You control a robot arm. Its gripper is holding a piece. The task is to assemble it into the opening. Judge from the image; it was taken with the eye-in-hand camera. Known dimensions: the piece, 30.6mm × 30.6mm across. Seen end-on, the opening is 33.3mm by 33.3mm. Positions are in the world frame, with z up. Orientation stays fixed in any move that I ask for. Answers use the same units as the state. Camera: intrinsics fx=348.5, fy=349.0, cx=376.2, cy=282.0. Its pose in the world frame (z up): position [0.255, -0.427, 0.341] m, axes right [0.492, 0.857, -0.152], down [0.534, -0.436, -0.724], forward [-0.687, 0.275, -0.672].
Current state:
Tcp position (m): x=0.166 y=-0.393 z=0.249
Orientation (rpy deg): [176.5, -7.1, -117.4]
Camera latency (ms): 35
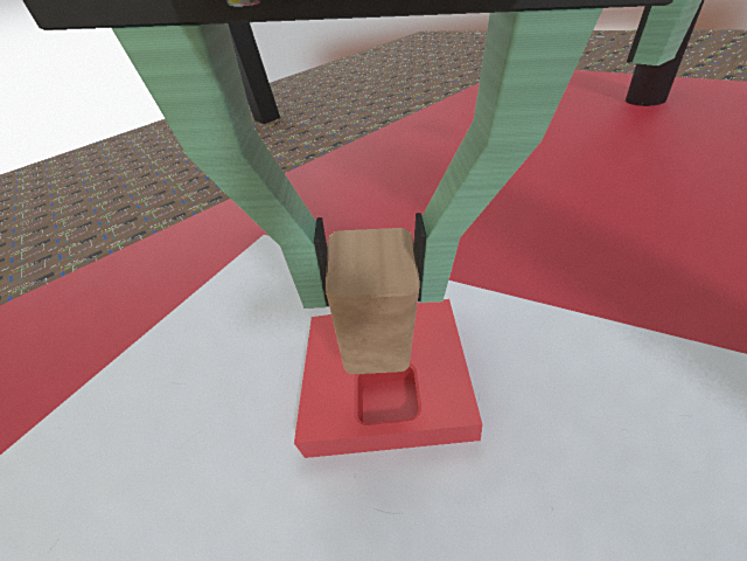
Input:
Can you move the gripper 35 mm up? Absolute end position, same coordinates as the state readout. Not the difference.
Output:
x=0.166 y=-0.393 z=0.284
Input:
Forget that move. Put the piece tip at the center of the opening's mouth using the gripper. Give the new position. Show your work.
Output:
Now at x=0.166 y=-0.393 z=0.249
Move by x=0.001 y=-0.001 z=-0.043
x: 0.166 + 0.001 = 0.167
y: -0.393 - 0.001 = -0.394
z: 0.249 - 0.043 = 0.206
So: x=0.167 y=-0.394 z=0.206
